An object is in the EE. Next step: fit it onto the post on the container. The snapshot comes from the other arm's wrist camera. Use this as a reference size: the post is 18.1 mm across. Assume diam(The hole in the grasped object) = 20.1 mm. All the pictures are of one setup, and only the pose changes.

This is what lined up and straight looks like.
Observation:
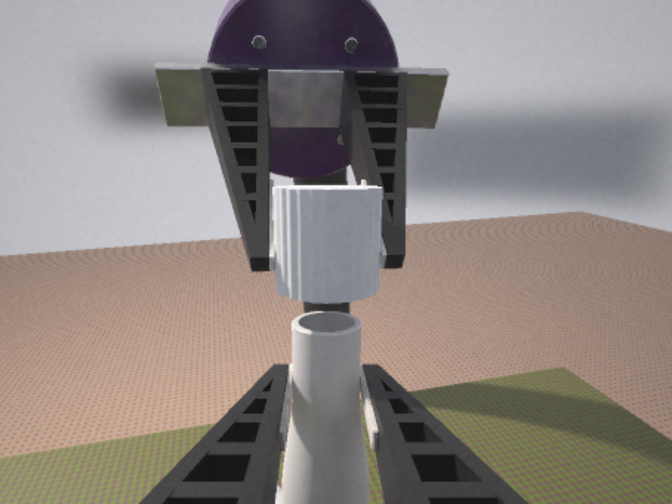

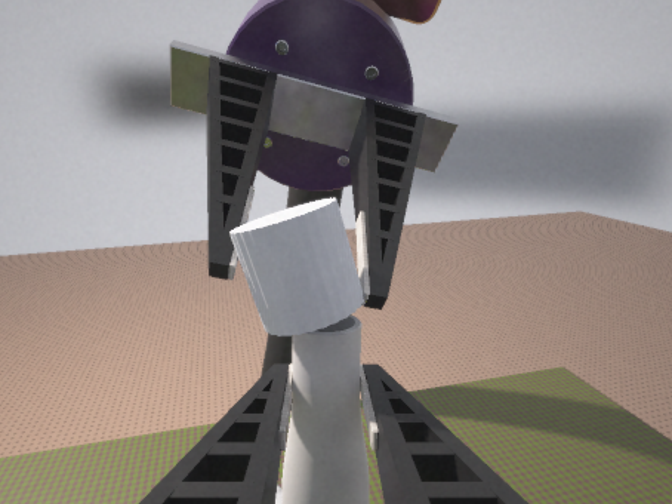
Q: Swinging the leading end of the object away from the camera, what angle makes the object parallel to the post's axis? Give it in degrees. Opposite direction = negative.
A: -1
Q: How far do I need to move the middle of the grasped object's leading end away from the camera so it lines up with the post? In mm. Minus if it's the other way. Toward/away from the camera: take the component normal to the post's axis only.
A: 3.5

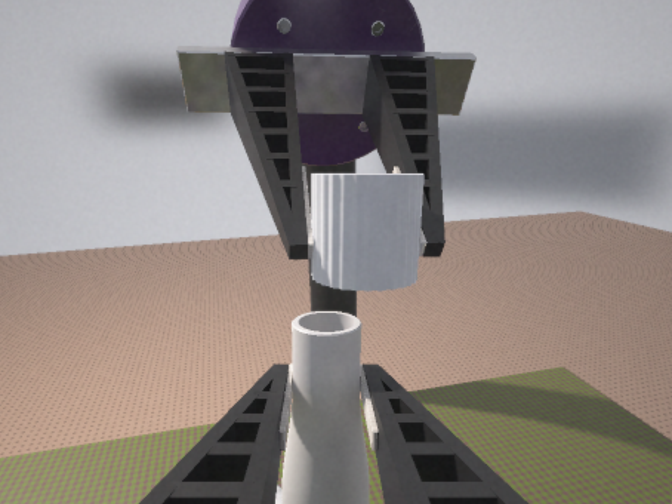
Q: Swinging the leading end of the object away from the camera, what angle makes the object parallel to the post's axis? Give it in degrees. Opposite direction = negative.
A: 0

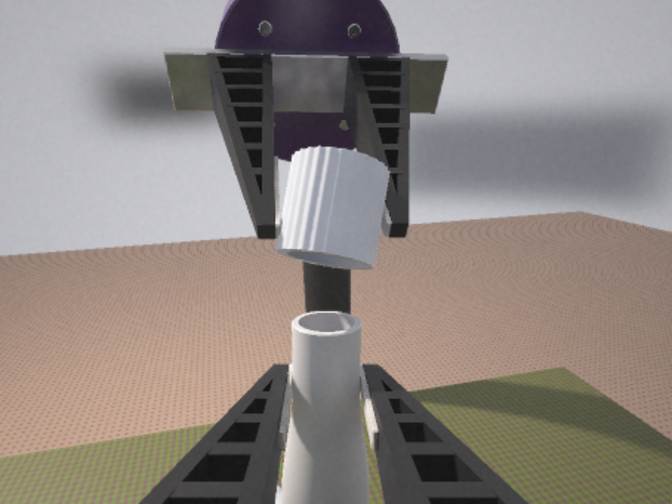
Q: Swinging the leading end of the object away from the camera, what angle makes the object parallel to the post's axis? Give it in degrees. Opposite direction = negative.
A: 19
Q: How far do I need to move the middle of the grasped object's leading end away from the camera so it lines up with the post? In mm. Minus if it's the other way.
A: -5.2

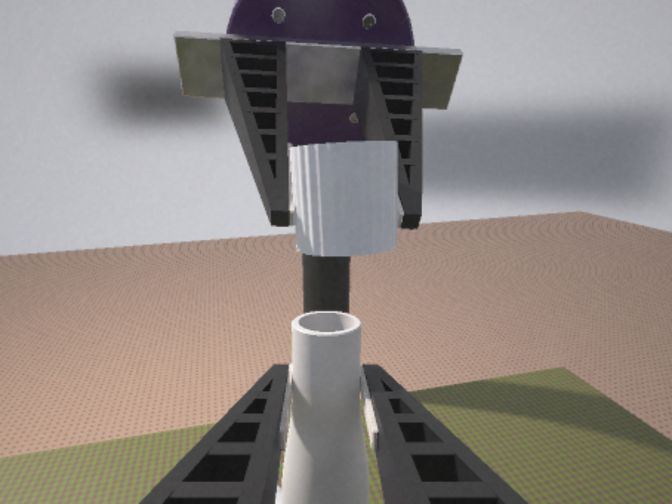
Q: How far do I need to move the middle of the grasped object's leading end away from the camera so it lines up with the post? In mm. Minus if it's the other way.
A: -5.8

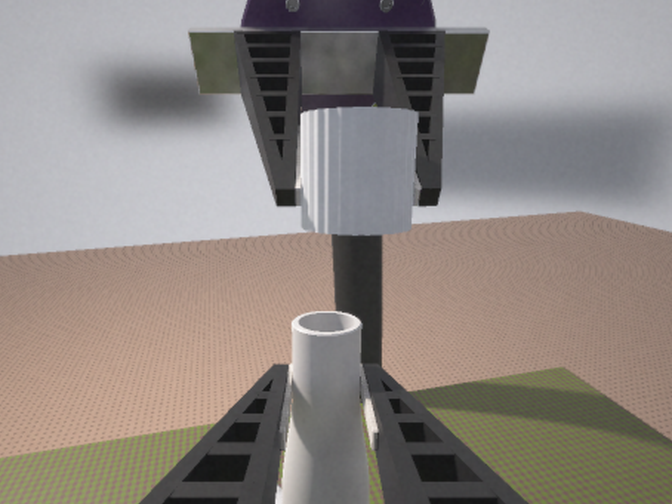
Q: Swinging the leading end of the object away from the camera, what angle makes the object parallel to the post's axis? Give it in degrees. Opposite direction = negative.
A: 0
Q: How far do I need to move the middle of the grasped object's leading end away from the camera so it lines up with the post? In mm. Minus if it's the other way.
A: 1.5

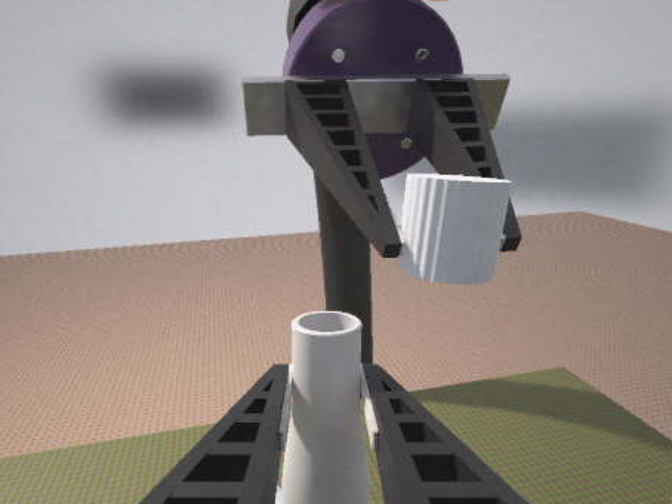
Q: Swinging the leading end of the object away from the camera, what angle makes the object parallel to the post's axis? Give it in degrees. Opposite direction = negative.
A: -2
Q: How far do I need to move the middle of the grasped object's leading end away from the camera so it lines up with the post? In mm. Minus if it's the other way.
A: -16.6

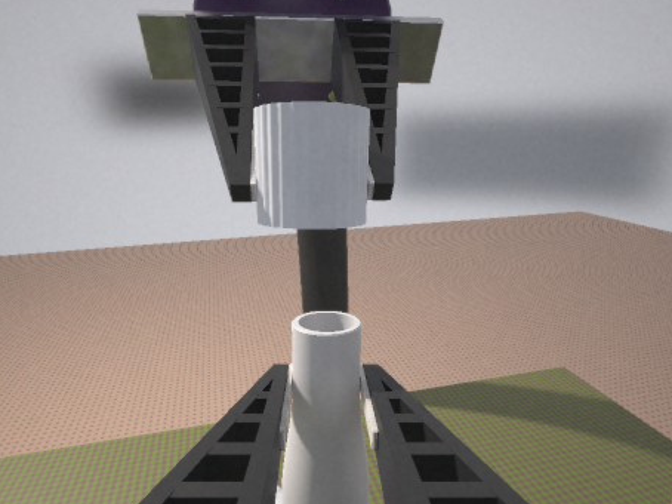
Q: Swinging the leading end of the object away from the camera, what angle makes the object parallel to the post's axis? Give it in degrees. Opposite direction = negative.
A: 1
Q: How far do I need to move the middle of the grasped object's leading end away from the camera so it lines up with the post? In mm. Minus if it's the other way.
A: 0.7
